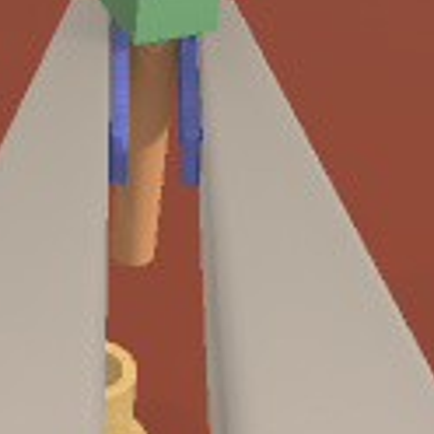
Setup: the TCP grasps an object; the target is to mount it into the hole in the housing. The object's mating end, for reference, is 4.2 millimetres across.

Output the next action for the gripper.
Shift the object 2.4 mm to the left and 5.9 mm nearer to the camera. Then push it straight in.
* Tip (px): (131, 255)
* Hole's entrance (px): (96, 368)
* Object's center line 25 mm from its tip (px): (154, 34)
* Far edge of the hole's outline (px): (98, 349)
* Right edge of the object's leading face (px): (149, 257)
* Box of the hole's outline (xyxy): [68, 349, 123, 388]
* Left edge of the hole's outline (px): (69, 366)
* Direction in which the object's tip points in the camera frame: [-0.06, 0.86, 0.51]
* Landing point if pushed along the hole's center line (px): (124, 327)
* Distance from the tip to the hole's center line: 6.4 mm
